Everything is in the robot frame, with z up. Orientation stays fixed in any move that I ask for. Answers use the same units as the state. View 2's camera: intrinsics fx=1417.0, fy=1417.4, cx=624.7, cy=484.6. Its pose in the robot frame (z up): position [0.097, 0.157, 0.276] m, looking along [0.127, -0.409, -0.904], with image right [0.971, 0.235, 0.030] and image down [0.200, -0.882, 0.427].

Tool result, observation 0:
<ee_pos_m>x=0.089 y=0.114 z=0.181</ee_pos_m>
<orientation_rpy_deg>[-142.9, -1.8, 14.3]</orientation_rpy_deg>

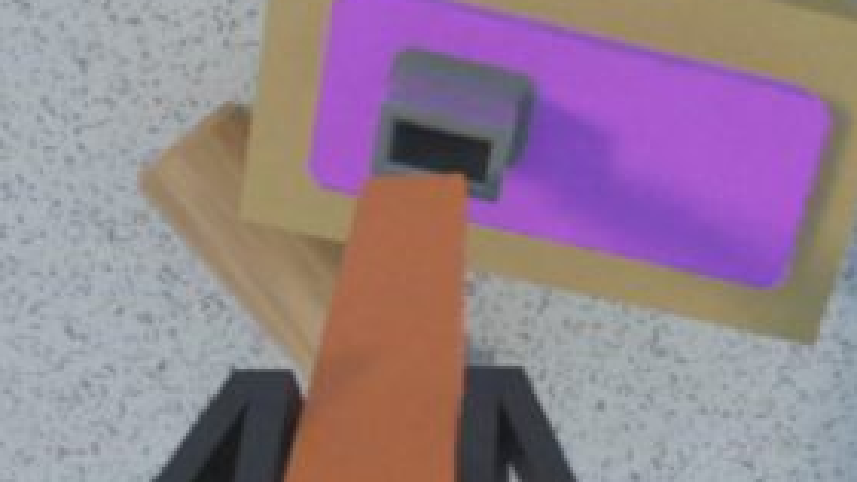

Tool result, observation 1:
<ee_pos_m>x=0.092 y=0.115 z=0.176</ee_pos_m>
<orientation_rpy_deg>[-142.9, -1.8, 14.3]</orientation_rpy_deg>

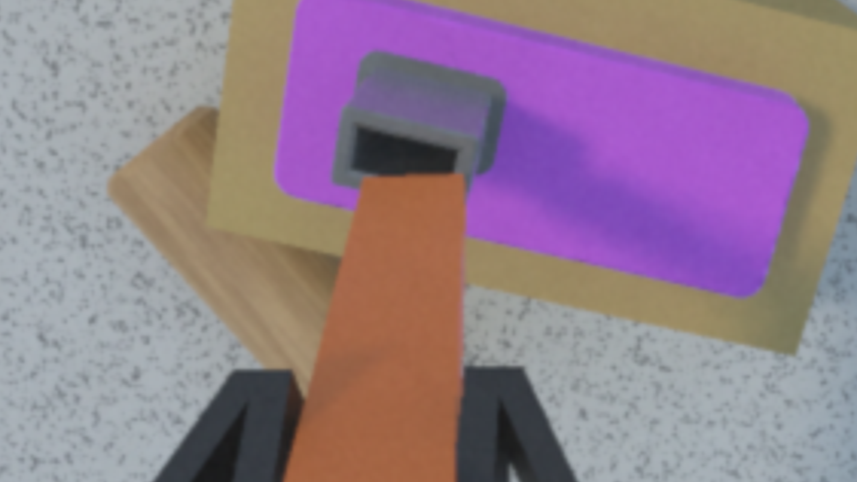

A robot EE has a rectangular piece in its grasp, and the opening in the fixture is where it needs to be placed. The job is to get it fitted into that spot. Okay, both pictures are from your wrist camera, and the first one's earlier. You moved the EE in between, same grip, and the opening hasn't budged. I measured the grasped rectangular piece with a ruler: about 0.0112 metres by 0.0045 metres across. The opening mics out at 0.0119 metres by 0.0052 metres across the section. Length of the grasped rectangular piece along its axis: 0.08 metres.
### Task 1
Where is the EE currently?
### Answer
x=0.092 y=0.115 z=0.176
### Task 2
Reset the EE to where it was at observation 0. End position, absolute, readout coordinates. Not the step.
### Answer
x=0.089 y=0.114 z=0.181
